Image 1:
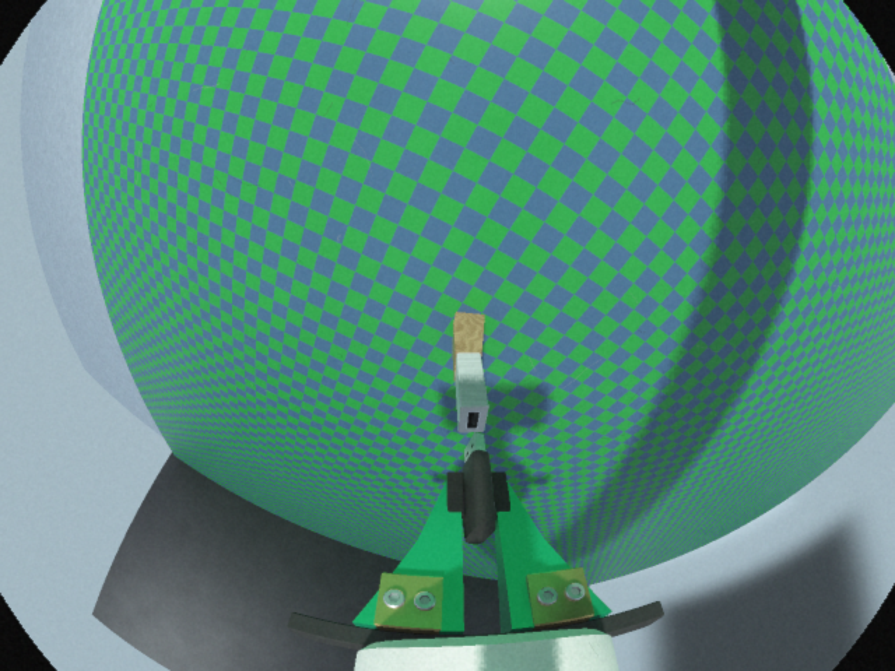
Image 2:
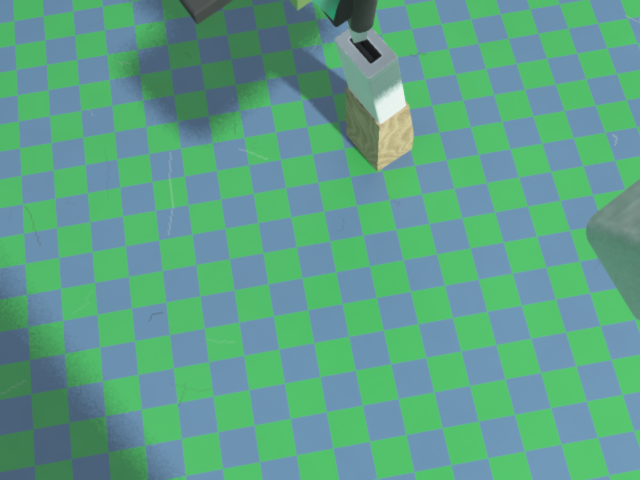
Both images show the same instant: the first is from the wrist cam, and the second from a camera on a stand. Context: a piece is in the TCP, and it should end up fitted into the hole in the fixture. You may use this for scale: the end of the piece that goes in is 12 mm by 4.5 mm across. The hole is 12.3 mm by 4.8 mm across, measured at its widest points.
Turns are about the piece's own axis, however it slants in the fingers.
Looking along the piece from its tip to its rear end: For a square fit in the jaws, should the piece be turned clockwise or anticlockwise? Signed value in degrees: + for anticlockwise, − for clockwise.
-19

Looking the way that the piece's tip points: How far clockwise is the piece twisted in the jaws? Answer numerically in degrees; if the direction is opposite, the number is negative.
+19

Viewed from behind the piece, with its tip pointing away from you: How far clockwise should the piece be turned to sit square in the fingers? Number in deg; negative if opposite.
-19
